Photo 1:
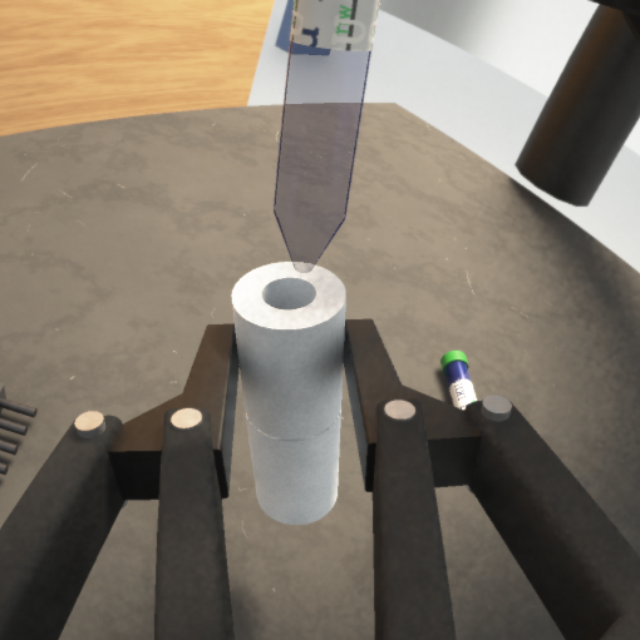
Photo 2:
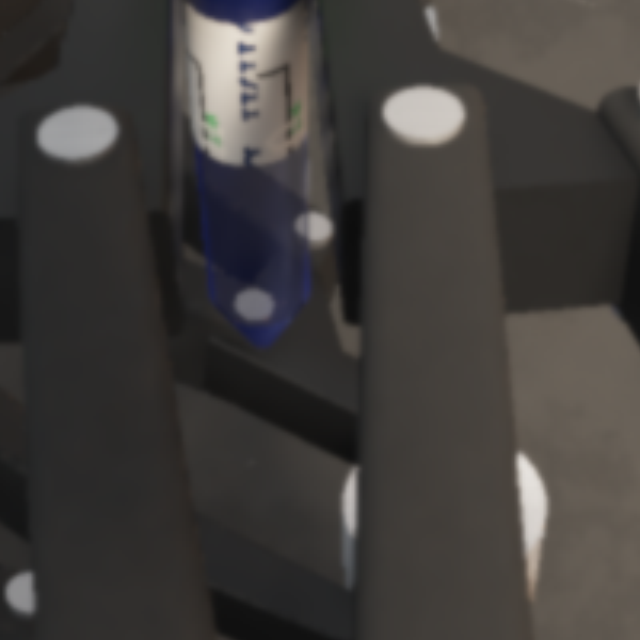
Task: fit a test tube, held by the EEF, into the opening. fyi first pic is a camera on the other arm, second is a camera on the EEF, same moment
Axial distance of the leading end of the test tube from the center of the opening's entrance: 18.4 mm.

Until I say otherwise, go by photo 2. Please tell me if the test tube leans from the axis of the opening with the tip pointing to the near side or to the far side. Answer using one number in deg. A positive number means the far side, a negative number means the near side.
8
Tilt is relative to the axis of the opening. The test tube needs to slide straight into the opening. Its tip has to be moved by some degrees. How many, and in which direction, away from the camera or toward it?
8 degrees, toward the camera.
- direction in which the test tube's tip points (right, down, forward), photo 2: [-0.01, 0.75, 0.66]
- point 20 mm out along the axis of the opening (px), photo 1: x=286, y=196
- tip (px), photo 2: x=262, y=338
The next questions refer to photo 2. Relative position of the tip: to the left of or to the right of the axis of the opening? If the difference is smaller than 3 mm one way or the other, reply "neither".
left
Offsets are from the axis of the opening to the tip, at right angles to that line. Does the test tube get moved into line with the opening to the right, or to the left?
right
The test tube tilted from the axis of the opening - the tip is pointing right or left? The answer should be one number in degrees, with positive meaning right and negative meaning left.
-1
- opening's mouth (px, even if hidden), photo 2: x=444, y=502
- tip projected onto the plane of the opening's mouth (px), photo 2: x=270, y=453
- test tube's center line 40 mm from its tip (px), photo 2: x=246, y=47
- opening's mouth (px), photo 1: x=288, y=293
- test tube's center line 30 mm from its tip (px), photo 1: x=329, y=53
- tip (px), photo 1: x=303, y=268
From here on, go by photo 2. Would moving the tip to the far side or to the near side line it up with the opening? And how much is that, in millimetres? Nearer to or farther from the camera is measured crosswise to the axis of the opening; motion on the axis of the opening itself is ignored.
near side, 6.9 mm
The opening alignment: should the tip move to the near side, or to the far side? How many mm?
near side, 6.9 mm
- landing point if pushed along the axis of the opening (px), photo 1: x=304, y=365
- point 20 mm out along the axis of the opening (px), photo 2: x=452, y=378
